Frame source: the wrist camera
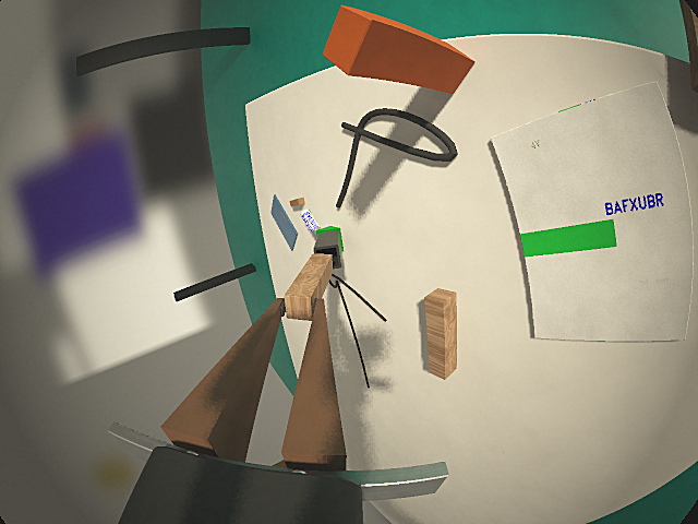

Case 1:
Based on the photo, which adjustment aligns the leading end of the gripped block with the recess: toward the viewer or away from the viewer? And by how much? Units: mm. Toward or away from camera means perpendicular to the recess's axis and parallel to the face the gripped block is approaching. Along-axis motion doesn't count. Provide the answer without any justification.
2.4 mm toward

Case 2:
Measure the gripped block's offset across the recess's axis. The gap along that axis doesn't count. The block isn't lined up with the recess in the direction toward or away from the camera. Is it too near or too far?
Too far

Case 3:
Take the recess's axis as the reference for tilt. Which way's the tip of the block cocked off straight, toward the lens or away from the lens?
Toward

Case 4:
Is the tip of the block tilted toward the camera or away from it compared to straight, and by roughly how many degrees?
Toward the camera, 2°

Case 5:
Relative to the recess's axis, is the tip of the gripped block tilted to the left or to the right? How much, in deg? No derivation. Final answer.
8 deg right

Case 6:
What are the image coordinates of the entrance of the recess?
(327, 258)

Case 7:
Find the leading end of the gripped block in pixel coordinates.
(322, 263)

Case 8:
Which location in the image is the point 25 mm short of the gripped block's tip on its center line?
(316, 274)

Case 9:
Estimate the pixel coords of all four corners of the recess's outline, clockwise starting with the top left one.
(315, 250), (336, 247), (339, 265), (319, 268)

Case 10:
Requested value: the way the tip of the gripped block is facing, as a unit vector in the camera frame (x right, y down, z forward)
[0.14, -0.37, 0.92]

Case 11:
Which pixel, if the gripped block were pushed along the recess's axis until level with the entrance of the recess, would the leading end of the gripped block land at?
(323, 259)
